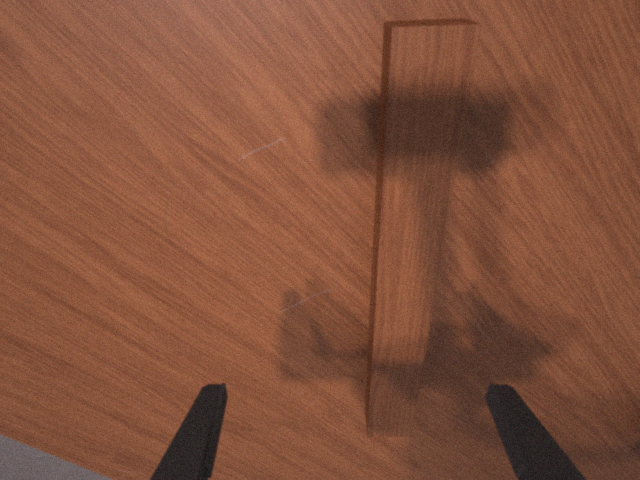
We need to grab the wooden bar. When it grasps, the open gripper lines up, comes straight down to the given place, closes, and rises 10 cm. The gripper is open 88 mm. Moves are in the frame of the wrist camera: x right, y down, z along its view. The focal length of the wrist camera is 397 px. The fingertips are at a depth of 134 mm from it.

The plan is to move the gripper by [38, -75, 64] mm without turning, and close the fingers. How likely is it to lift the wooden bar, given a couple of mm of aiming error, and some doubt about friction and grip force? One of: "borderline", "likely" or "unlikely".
likely

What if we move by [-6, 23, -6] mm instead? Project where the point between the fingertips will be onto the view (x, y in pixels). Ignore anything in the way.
[339, 468]

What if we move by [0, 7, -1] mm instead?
[357, 412]

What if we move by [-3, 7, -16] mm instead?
[352, 433]
